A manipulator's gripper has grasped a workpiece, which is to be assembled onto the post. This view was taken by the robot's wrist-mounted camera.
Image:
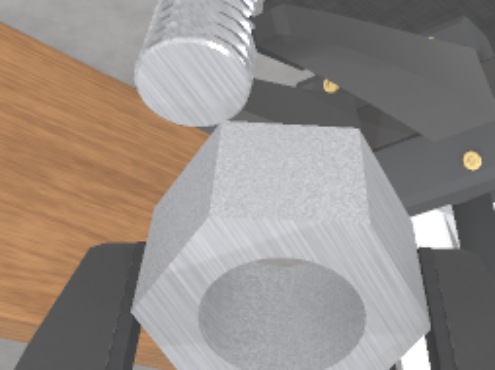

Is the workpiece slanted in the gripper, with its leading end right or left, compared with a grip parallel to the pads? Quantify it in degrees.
0.0°

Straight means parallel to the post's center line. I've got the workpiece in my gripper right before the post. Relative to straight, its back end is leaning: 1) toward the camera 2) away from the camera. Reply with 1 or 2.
1

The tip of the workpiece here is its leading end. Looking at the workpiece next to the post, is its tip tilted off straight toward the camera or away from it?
Its tip is tilted off away from the camera.

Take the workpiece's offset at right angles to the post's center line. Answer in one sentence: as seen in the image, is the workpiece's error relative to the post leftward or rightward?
Its error is rightward.

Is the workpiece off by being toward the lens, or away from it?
Away from the lens, 2 mm.

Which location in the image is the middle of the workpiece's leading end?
(283, 213)

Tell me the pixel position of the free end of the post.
(191, 86)

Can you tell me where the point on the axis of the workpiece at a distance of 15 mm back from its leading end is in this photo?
(282, 305)

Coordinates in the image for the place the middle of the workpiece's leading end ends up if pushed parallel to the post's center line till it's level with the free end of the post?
(290, 111)

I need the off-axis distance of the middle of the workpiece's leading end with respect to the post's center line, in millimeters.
17 mm
